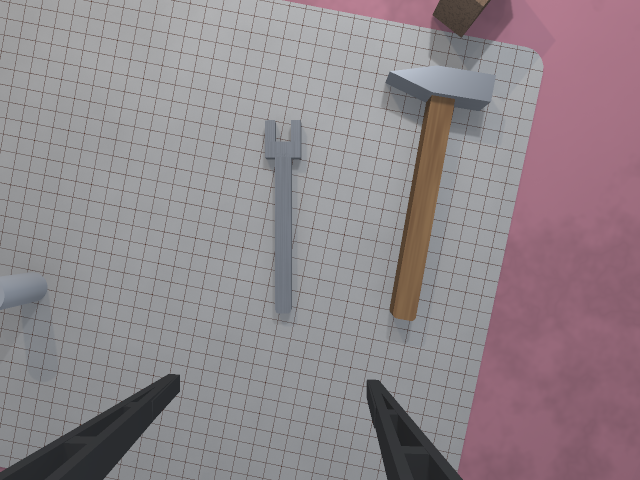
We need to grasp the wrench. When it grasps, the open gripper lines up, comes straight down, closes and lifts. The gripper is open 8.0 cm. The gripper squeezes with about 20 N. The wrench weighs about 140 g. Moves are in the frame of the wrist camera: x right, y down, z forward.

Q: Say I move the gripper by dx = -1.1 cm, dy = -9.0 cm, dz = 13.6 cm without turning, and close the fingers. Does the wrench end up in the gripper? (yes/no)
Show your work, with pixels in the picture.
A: Open fingertips: (233, 205) and (330, 207)
Their height above the table: 0.3 cm
Way in: clear.
The fingers overlap it by 0.5 cm from their tips.
Width at the pads: 1.2 cm
Once gripped, the pads press on it head-on.
Weight: about 140 g
Center of mass: (283, 208), 0.2 cm horizontally from the middle of where it's gripped
The pads can hold that.
Answer: yes

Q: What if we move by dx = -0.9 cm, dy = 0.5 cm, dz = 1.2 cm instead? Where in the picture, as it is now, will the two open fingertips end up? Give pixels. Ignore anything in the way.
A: (171, 382) and (343, 387)
